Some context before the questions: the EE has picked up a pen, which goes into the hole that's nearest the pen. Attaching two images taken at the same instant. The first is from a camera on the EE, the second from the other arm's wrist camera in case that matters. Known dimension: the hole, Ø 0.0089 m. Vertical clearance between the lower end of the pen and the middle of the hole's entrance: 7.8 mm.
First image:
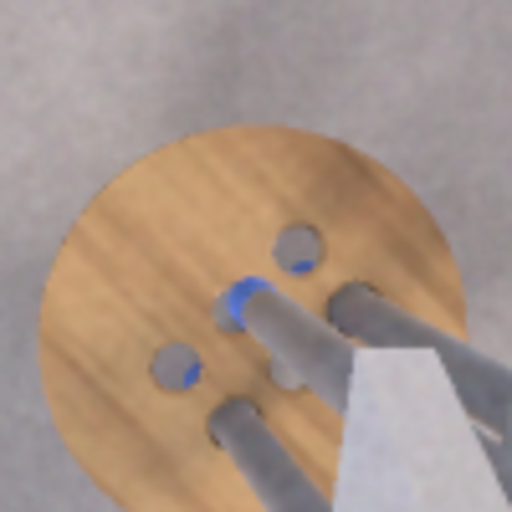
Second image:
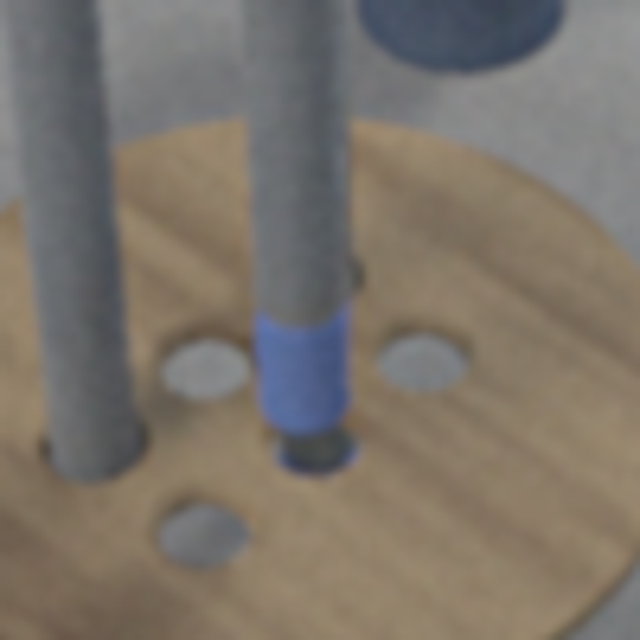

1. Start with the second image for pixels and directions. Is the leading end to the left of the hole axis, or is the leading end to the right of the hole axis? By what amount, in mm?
1 mm left
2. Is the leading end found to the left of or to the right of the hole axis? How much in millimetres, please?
1 mm left
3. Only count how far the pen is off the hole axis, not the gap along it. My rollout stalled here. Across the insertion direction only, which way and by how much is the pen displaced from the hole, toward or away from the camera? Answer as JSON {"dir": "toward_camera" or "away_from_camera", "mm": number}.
{"dir": "toward_camera", "mm": 3}
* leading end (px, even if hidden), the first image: [250, 300]
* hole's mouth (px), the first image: [238, 310]
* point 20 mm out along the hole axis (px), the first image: [259, 329]
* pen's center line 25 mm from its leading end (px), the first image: [280, 323]
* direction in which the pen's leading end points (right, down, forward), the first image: [-0.02, -0.15, 0.99]
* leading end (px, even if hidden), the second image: [305, 405]
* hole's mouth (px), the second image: [315, 436]
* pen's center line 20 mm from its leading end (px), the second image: [299, 255]
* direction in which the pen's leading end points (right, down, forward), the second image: [0.00, 0.70, 0.71]
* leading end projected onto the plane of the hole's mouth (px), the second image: [307, 460]
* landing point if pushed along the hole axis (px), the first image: [242, 293]
